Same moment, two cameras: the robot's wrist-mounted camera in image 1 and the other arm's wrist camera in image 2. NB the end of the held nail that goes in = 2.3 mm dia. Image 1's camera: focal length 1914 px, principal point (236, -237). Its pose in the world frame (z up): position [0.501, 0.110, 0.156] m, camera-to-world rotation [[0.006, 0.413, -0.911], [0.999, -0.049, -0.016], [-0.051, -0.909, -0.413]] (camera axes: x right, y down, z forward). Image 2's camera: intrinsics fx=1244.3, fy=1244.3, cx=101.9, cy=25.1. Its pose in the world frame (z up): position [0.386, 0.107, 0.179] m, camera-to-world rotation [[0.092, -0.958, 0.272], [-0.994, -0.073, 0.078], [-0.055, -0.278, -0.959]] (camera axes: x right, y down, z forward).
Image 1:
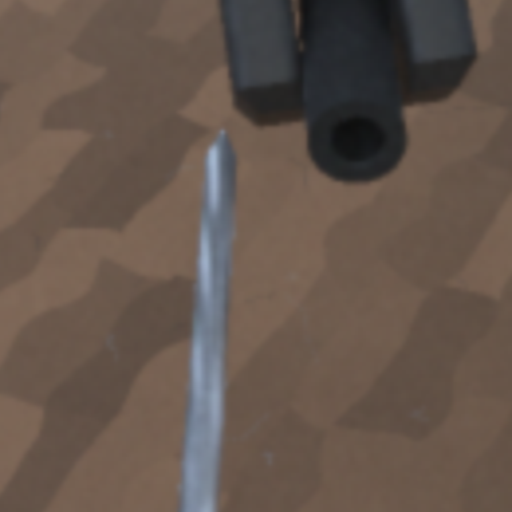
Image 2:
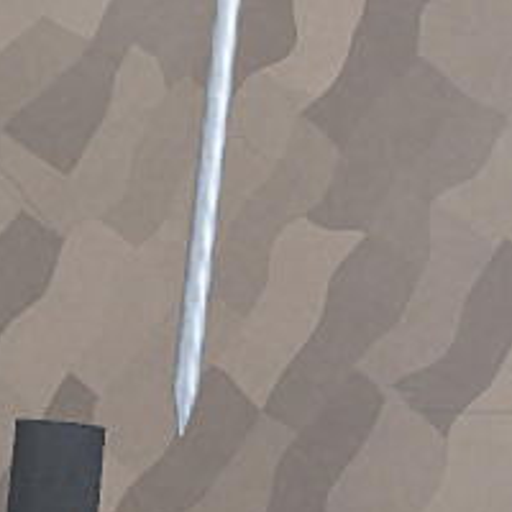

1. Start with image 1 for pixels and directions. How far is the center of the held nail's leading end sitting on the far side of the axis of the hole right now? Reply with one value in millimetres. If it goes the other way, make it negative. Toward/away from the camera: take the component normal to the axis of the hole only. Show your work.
Image 1: tip at (223, 131), hole at (357, 142)
Image 2: tip at (180, 434), hole at (60, 423)
Let g be the gap along the axis, d the offset away from image 1's camera, and s the offset to the right in image 1
s ≈ -10.0 mm
In image 1 it looks -1.7 mm out along the axis: 0.57 g + 0.82 d + 0.05 s = -1.7
In image 2 it looks 0.0 mm out along the axis: 1.0 g + 0.05 d = 0.0
Solving: g = 0.1 mm, d = -1.5 mm
Final answer: -1.5
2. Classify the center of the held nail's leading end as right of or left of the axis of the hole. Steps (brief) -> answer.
Tip at (223, 131), hole at (357, 142)
Gap along the axis ≈ 0.2 mm
Pushed straight in, it lands at (223, 130)
Its miss has a component of 133.0 px left
Scale that way ≈ 13.29 px/mm
Offset = 133.0 / 13.29 = 10.0 mm
Final answer: Left
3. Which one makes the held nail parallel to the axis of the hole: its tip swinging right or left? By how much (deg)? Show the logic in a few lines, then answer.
Tip at (223, 131)
30 mm back along its center line: (204, 426)
If it were straight, that would be at (222, 415)
The difference has a component of 19.6 px left
At about 16.45 px/mm, that's 19.6 / 16.45 = 1.2 mm
Its back end leans asin(1.2 / 30) = 2° that way, so its tip points right
Final answer: 2° left
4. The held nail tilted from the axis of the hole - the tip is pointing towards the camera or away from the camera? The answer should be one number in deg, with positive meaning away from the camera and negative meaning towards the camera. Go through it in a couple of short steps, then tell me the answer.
Tip at (223, 131)
30 mm back along its center line: (204, 426)
If it were straight, that would be at (222, 415)
The difference has a component of 10.4 px away from the camera
At about 12.89 px/mm, that's 10.4 / 12.89 = 0.8 mm
Its back end leans asin(0.8 / 30) = 2° that way, so its tip points towards the camera
Final answer: -2
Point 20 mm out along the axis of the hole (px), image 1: (376, 318)
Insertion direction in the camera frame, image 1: [-0.01, -0.40, 0.92]
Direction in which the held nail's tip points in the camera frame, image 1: [0.03, -0.42, 0.91]
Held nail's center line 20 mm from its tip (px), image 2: (207, 193)
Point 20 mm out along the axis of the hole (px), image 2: (83, 185)
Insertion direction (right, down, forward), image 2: [-0.09, 0.96, -0.25]
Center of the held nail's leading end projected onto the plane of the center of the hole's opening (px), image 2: (180, 436)
